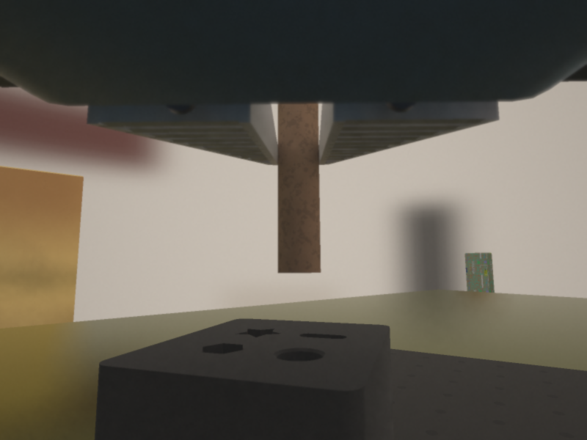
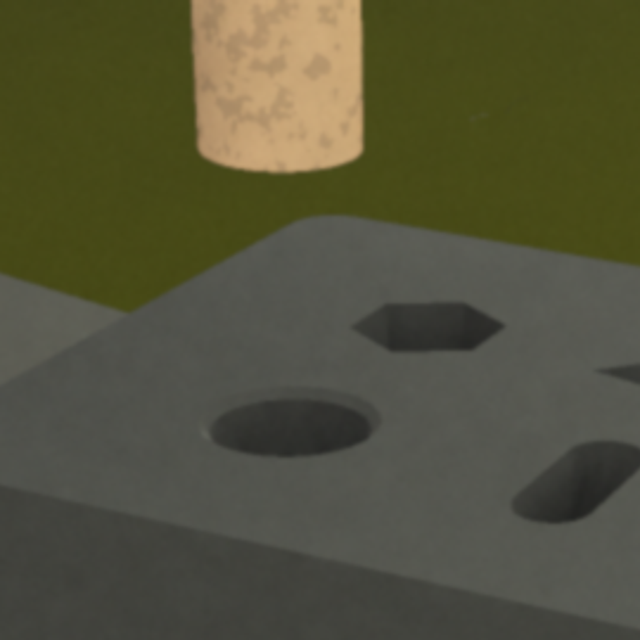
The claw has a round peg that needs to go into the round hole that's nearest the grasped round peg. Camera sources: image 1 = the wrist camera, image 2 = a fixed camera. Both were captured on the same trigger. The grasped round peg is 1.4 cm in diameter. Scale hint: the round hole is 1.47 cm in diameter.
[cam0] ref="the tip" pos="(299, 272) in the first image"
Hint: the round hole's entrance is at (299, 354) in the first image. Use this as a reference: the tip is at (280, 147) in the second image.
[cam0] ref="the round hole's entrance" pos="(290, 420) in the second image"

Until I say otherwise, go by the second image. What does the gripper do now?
It's lined up and straight, so push it straight in.
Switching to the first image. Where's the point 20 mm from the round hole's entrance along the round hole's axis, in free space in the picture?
(299, 289)
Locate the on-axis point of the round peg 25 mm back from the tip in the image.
(298, 196)
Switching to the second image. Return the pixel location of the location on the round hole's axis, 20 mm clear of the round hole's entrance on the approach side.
(282, 206)
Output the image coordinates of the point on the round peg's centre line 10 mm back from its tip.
(277, 29)
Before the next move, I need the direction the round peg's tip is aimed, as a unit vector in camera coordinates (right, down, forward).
[-0.04, 0.87, 0.49]
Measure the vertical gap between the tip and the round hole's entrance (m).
0.0253
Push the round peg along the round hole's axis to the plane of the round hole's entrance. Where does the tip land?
(291, 420)
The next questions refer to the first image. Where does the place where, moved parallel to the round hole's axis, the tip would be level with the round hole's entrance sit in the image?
(299, 354)
